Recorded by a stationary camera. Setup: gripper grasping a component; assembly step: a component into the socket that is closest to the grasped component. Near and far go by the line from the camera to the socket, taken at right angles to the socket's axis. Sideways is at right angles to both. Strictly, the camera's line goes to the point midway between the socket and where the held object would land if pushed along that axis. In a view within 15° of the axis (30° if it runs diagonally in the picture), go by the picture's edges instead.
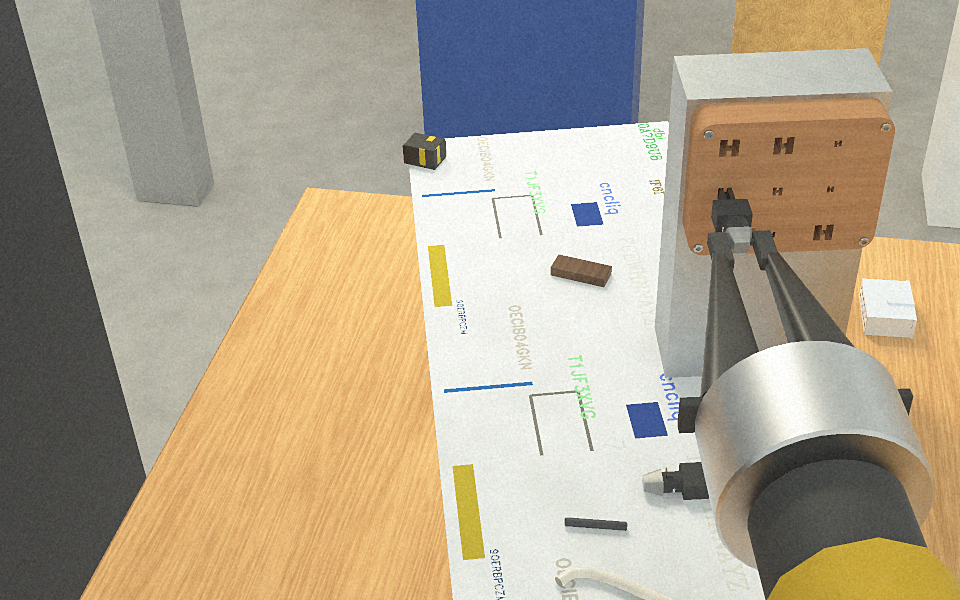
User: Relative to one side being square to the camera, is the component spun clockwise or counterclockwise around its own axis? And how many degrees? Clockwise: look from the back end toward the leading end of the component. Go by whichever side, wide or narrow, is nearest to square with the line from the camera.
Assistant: clockwise, 19 degrees
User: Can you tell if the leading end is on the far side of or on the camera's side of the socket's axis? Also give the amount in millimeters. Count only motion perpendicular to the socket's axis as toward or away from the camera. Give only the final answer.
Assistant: 0 mm
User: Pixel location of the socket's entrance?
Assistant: (724, 193)
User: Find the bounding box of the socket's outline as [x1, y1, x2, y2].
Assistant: [717, 187, 732, 199]
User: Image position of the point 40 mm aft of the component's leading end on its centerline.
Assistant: (739, 240)
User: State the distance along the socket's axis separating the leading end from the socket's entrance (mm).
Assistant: 2 mm
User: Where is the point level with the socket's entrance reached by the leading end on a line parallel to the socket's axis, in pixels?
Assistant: (724, 193)
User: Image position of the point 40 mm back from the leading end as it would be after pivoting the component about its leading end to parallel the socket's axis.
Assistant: (739, 240)
